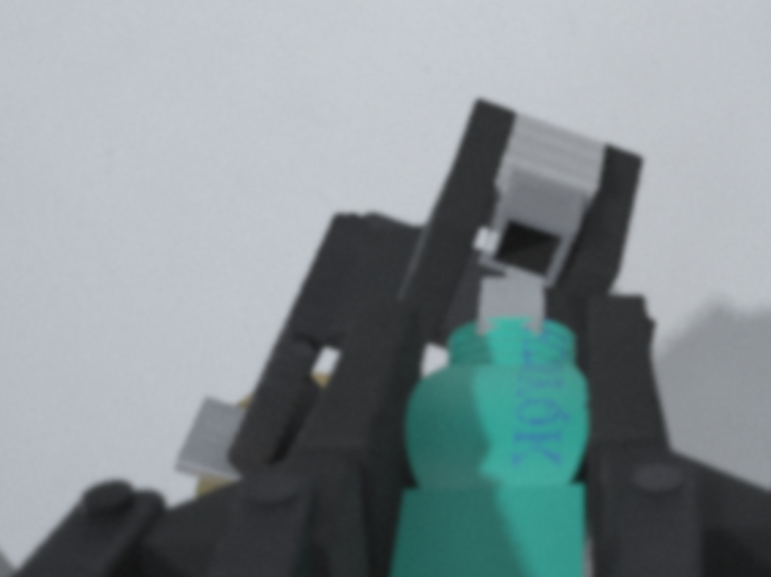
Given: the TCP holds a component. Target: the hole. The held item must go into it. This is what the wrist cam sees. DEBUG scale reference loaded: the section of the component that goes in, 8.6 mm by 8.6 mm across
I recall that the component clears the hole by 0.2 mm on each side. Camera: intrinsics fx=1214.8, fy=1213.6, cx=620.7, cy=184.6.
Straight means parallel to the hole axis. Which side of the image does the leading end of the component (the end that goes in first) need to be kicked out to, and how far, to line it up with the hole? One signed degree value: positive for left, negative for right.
-6°
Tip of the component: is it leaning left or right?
Left.
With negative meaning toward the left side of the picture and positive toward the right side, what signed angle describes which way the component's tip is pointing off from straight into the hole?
-6°
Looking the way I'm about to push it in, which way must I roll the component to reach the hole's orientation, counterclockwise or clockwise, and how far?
Clockwise, 21°.
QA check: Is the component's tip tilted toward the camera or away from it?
The tip is tilted 2° away from the camera.
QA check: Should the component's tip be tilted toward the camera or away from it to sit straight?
The tip should be tilted 2° toward the camera.
